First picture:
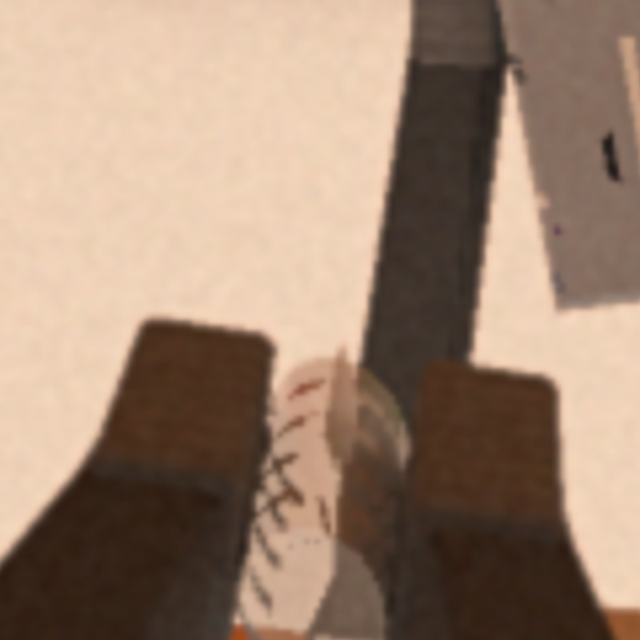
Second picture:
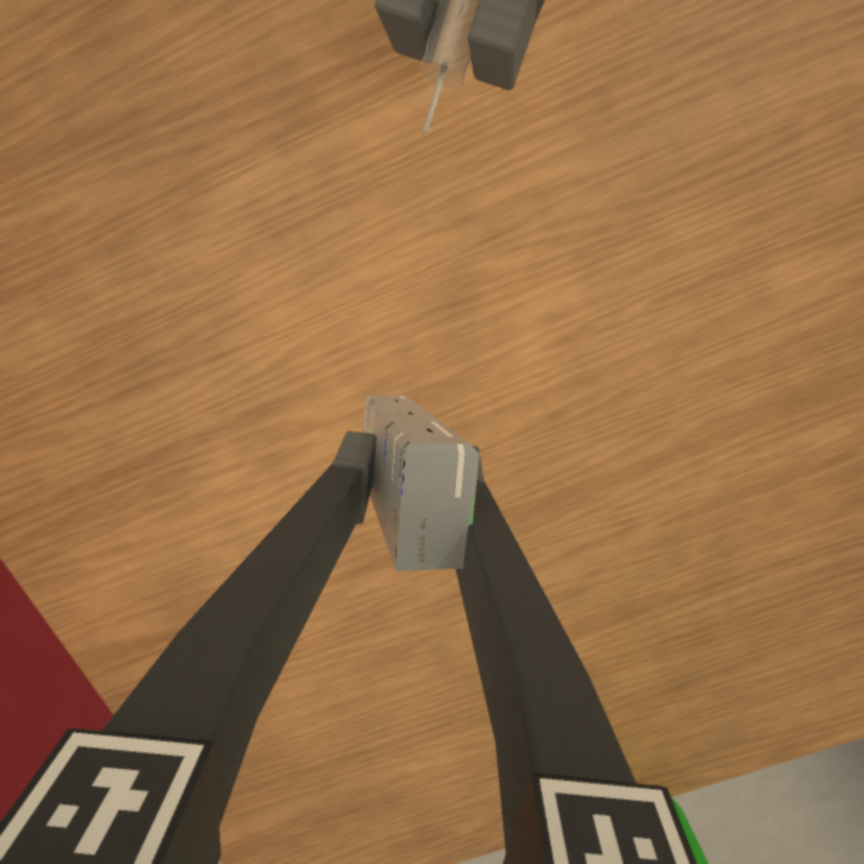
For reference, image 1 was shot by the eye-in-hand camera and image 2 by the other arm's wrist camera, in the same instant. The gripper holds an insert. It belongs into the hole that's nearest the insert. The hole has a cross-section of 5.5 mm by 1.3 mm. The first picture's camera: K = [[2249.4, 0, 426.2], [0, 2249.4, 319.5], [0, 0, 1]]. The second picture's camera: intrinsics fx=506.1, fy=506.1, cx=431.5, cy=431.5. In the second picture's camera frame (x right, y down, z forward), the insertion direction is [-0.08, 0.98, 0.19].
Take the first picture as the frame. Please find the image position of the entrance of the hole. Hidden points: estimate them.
(610, 157)
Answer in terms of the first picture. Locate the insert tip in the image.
(347, 368)
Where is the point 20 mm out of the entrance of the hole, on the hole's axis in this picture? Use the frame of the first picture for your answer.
(566, 205)
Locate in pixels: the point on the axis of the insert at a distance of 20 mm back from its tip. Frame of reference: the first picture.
(329, 492)
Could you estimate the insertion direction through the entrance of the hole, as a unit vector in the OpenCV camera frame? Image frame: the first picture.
[0.28, -0.29, 0.92]
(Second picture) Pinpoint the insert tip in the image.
(424, 133)
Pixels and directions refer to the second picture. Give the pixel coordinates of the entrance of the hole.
(429, 430)
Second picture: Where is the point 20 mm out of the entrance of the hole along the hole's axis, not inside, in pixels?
(435, 348)
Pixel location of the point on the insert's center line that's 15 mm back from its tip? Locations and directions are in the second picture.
(447, 56)
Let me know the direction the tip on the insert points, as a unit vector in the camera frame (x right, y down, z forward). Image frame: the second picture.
[-0.33, 0.90, 0.28]
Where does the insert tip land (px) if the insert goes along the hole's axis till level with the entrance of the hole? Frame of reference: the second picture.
(404, 430)
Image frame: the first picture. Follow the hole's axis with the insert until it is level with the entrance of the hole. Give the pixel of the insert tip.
(550, 169)
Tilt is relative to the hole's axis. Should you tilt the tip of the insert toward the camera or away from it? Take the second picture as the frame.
toward
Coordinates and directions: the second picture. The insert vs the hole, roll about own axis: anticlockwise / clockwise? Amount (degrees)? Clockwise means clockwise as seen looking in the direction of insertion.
Hard to tell from this view: somewhere between 8.0° clockwise and 19.0° anticlockwise. A closer look or another angle would help.
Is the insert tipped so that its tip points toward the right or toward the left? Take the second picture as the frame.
Its tip points toward the left.
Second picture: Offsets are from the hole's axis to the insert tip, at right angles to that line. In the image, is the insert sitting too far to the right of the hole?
No
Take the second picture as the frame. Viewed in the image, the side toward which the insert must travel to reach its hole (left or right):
Right
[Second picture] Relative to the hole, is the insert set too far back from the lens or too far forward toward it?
Too far forward toward the lens, 1.8 mm.
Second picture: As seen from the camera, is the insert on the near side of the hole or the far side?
near
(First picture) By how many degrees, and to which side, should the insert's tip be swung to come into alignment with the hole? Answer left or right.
14.5 degrees, right
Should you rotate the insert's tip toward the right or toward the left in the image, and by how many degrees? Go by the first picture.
Toward the right, 14.5°
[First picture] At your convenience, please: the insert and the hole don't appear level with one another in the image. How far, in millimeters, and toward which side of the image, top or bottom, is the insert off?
Toward the bottom, 1.7 mm
